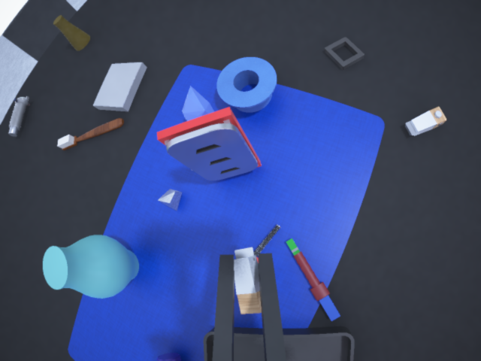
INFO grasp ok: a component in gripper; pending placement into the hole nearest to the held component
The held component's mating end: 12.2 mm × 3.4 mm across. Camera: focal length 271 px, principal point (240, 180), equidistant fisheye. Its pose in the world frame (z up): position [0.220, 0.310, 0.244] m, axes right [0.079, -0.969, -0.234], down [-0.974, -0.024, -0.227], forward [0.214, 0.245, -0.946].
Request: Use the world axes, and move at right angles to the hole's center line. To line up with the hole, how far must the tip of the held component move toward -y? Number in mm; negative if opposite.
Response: -3

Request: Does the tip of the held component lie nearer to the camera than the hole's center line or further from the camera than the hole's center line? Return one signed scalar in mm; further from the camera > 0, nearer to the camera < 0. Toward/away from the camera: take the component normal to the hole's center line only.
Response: -1

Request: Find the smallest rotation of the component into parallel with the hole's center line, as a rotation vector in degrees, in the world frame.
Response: [-1, 2, 2]

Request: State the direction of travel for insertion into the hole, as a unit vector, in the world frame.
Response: [0.96, 0.29, 0.00]

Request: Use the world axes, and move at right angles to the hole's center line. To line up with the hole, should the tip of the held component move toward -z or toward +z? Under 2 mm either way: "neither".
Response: neither

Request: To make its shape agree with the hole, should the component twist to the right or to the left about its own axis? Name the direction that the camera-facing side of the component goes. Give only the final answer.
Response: Right

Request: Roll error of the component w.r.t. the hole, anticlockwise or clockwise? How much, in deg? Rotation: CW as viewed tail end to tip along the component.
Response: Anticlockwise, 17°

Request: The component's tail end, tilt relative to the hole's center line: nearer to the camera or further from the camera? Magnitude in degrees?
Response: Further, 2°
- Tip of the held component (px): (242, 248)
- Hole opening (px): (219, 160)
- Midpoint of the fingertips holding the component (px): (246, 260)
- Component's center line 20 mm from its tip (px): (248, 281)
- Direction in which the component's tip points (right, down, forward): [-0.19, -0.95, 0.24]
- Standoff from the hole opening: 58 mm
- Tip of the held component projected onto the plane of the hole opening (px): (223, 159)
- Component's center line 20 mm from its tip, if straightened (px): (249, 281)
